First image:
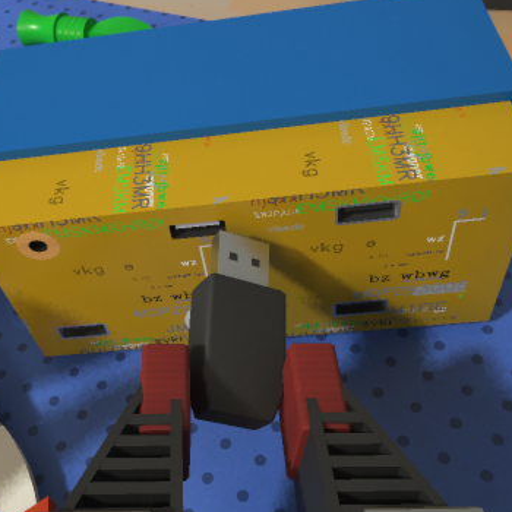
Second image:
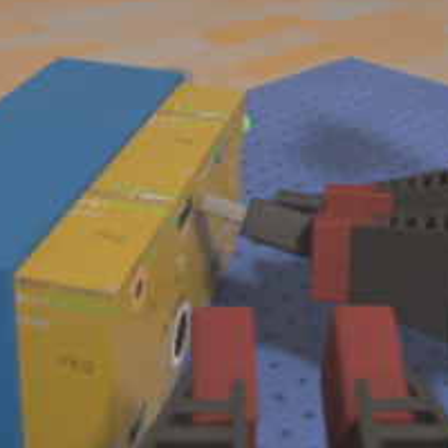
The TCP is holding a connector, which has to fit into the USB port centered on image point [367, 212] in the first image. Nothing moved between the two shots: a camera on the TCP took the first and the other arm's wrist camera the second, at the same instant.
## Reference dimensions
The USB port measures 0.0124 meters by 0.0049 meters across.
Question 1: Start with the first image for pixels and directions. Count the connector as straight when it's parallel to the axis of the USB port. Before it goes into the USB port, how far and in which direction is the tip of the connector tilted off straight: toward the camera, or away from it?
8° toward the camera
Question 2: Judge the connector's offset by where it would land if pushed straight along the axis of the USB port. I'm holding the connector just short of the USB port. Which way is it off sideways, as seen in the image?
Left.
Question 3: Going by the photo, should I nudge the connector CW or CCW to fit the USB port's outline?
Nudge it 33° CCW.
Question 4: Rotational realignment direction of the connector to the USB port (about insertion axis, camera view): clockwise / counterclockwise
counterclockwise
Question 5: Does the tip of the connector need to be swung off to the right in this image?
No.
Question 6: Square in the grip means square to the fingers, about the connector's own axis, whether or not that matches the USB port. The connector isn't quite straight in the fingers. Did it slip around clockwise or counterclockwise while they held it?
It slipped around clockwise, 22 degrees.
